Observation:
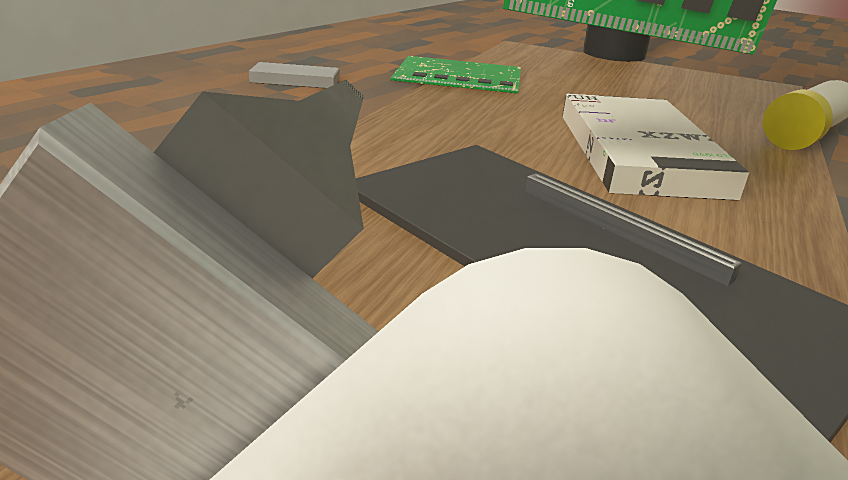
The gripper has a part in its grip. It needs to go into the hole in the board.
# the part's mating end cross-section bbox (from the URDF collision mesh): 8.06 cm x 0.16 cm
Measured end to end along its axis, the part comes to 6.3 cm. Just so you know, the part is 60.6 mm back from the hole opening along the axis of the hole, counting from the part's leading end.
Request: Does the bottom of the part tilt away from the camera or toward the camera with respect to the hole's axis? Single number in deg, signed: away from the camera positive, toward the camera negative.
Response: 4

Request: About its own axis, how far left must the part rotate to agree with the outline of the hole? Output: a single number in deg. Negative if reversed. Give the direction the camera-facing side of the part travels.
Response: 37

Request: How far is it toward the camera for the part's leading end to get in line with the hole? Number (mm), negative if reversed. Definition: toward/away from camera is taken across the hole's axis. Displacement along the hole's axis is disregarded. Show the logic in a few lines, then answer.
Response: Bottom at [625, 30], hole at [622, 214]
Gap along the axis ≈ 60.6 mm
Pushed straight in, it lands at [589, 199]
Its miss has a component of 7.8 px away from the camera
Scale that way ≈ 1.14 px/mm
Offset = 7.8 / 1.14 = 6.8 mm
Answer: 6.8

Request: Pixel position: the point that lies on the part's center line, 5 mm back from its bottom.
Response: [630, 15]

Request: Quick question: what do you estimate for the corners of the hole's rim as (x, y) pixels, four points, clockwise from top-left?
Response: [536, 177], [539, 176], [730, 259], [727, 261]

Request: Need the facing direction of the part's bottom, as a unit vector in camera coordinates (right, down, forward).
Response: [-0.13, 0.82, 0.56]

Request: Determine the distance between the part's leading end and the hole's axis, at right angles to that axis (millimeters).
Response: 14.2 mm
